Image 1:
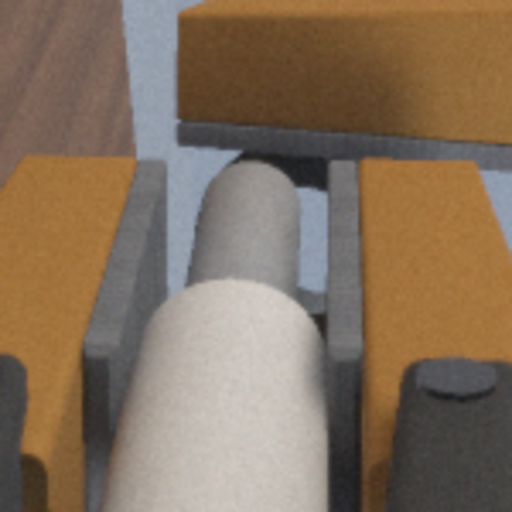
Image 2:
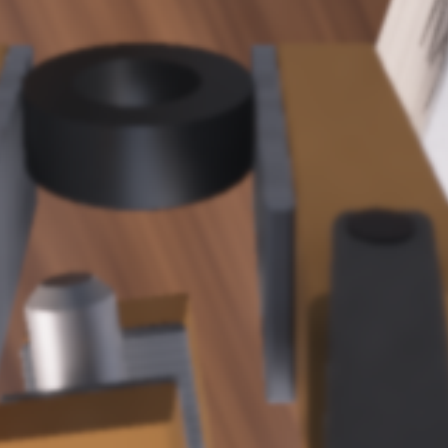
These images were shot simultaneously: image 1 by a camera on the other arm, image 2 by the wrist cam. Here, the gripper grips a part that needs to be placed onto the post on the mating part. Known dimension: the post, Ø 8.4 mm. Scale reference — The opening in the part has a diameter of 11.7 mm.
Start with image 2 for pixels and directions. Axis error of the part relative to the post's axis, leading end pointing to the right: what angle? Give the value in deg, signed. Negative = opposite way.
-6

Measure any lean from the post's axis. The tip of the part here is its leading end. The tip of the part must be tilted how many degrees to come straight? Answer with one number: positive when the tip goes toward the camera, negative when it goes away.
+13°

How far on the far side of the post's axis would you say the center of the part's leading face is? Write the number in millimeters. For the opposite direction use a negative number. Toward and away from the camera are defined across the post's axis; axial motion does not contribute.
-5.3

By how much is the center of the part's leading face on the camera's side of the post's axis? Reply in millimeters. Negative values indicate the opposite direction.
5.3

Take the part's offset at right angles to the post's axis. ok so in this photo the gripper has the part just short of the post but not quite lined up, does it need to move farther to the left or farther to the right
farther to the left

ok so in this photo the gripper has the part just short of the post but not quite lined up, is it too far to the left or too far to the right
too far to the right
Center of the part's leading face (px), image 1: (303, 251)
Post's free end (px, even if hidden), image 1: (251, 202)
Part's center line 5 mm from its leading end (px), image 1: (315, 238)
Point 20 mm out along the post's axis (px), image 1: (261, 126)
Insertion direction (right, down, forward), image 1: [-0.03, 0.20, -0.98]
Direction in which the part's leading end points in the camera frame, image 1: [-0.25, 0.05, -0.97]
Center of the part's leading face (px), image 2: (139, 161)
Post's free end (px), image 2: (66, 279)
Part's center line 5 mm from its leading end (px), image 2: (137, 109)
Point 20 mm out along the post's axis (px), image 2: (35, 67)
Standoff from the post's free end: 10.8 mm
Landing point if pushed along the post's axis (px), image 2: (156, 280)
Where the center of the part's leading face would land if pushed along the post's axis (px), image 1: (300, 300)

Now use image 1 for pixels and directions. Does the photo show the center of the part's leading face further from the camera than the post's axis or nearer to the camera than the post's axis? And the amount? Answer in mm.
Further, 8.5 mm

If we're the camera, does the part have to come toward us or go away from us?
toward us
